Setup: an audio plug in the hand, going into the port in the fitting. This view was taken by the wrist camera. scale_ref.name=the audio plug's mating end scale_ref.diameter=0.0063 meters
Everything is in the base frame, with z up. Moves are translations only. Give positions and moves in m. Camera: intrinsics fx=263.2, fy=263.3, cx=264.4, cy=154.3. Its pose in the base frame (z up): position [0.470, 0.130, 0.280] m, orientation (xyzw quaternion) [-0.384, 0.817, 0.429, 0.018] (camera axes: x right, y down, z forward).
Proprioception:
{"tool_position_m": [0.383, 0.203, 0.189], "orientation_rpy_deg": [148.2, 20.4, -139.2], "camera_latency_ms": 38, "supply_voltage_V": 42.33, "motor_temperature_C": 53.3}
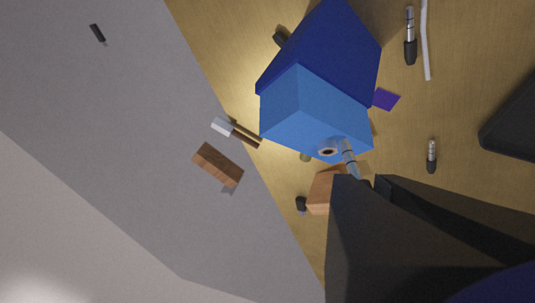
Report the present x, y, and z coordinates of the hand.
[0.383, 0.203, 0.189]

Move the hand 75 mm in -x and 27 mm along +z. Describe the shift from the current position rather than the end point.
[-0.075, 0.000, 0.027]

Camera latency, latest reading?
38 ms
